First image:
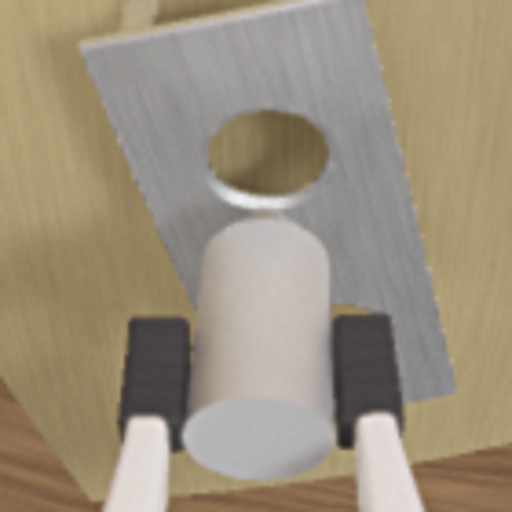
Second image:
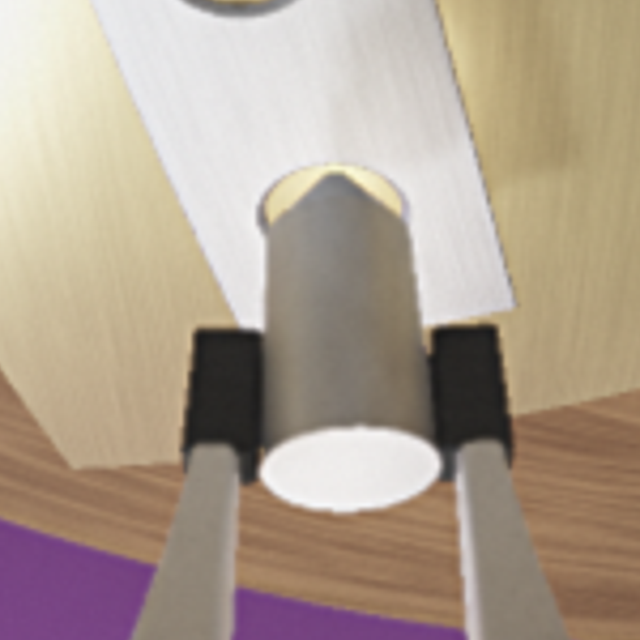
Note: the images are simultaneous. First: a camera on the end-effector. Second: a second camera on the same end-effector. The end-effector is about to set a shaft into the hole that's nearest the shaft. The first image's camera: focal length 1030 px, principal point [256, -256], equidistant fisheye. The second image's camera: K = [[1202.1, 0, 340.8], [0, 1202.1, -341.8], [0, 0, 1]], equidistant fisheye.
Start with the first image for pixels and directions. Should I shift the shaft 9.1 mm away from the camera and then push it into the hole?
No. That move goes the wrong way. Swing the shaft's rear end 4° away from the camera, pivoting on its leading end. Shift the shaft 9.1 mm toward the camera. Then slide it straight in.
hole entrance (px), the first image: [268, 160]
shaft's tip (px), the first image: [266, 216]
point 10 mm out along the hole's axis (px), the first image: [269, 208]
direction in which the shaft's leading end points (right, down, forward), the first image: [0.03, -0.26, 0.97]
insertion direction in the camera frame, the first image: [-0.01, -0.32, 0.95]
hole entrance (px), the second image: [333, 218]
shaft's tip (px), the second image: [335, 181]
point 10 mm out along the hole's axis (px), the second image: [333, 274]
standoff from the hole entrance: 2.5 mm
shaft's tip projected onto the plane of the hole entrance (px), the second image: [335, 167]
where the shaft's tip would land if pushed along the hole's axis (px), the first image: [266, 205]
